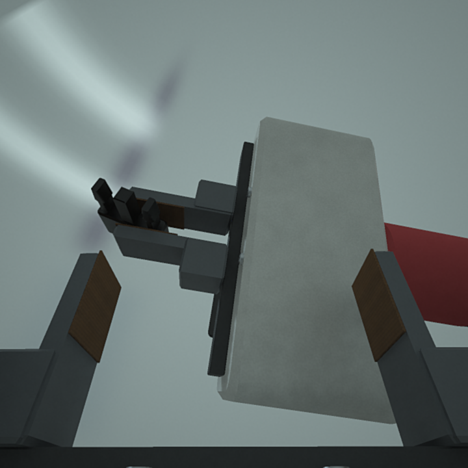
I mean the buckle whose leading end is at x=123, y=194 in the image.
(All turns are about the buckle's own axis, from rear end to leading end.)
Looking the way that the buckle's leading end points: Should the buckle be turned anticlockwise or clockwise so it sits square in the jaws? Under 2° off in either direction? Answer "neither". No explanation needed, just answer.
Clockwise

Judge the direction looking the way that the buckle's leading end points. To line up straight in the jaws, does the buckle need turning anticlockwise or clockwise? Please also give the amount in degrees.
Clockwise, 14°

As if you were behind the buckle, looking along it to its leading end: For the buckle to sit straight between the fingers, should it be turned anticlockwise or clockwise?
Clockwise
